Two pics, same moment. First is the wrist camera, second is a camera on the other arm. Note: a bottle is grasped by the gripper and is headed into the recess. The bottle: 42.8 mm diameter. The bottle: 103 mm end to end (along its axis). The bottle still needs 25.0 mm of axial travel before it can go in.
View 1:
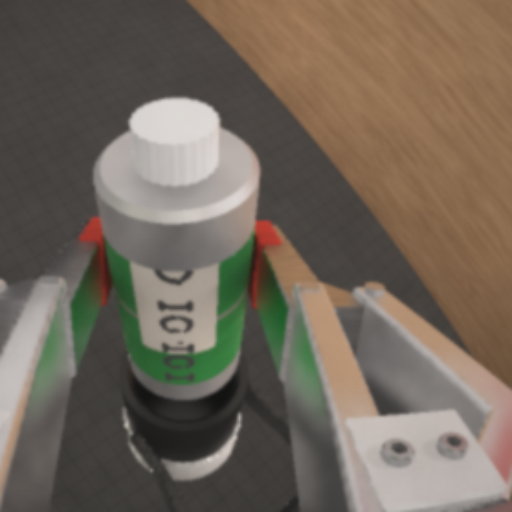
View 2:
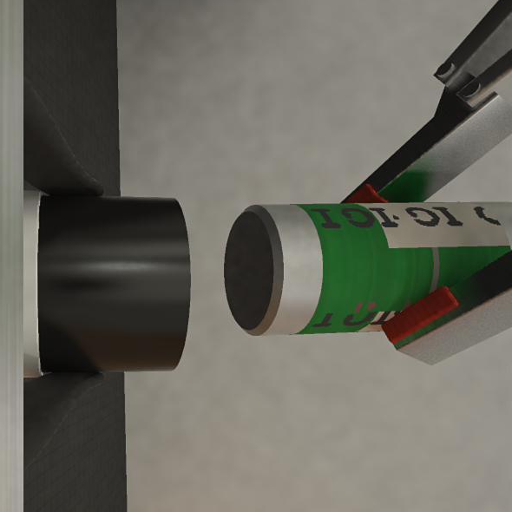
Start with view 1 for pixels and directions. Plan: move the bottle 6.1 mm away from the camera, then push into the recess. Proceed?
No. Swing the bottle's rear end 2.5 degrees right, pivoting on its leading end. Then make that move, and push it straight in.
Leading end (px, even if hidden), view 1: [184, 353]
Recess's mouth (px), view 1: [184, 370]
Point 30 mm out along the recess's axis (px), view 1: [185, 333]
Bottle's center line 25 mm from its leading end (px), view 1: [182, 315]
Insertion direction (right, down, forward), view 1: [-0.02, 0.68, 0.73]
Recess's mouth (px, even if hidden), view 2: [167, 284]
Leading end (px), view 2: [245, 271]
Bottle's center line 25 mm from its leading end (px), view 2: [317, 269]
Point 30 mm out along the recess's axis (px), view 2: [255, 285]
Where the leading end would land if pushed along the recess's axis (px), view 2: [170, 270]
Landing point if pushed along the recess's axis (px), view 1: [182, 383]
